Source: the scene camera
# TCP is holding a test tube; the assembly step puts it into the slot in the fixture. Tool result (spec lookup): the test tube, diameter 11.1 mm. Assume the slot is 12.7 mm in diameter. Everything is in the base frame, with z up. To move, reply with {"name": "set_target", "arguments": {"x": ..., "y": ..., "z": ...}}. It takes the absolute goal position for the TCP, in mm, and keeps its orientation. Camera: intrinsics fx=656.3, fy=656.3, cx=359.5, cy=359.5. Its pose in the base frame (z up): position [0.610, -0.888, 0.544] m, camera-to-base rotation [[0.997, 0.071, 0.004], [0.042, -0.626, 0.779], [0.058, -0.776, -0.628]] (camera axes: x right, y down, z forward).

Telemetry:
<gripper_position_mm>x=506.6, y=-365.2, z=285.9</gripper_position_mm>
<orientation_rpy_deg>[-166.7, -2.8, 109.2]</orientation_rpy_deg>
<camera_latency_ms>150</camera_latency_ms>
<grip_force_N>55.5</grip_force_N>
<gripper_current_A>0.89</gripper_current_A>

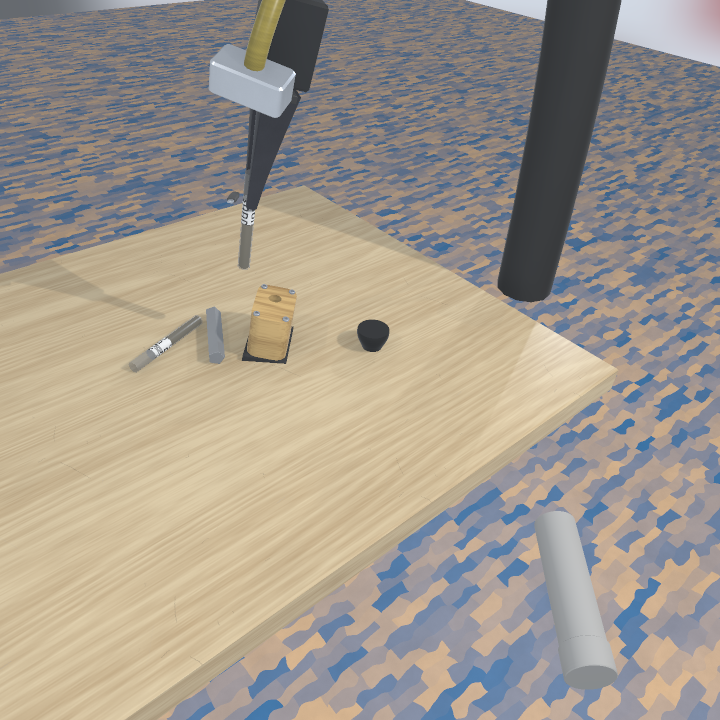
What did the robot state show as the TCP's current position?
x=506.6, y=-365.2, z=285.9
